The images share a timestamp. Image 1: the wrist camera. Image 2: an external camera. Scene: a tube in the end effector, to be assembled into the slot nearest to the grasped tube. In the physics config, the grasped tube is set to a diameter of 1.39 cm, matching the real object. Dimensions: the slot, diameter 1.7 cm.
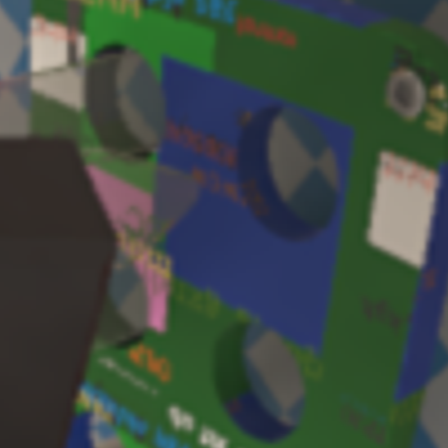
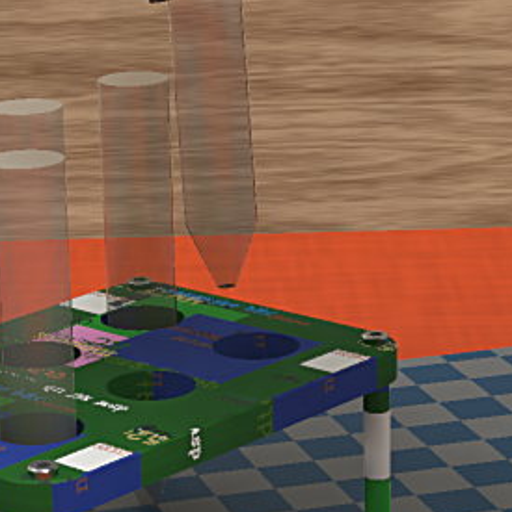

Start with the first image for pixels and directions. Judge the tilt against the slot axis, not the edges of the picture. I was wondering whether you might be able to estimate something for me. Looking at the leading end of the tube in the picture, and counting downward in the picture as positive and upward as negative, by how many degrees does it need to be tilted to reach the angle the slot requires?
-3°
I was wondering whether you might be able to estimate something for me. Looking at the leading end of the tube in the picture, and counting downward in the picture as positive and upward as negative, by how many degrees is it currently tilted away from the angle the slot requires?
+3°
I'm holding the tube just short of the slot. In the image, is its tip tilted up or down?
Down
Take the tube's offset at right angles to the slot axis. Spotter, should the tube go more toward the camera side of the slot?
Yes
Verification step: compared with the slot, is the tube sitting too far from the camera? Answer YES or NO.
YES
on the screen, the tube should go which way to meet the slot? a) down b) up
a
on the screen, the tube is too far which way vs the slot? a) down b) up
b
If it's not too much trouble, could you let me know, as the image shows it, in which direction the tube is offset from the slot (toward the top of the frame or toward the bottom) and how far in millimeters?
Toward the top of the frame, 1.9 mm
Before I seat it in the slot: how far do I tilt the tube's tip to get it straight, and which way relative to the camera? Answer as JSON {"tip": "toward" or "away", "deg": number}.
{"tip": "away", "deg": 3}
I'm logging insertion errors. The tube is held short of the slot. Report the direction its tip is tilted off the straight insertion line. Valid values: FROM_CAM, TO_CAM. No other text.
TO_CAM
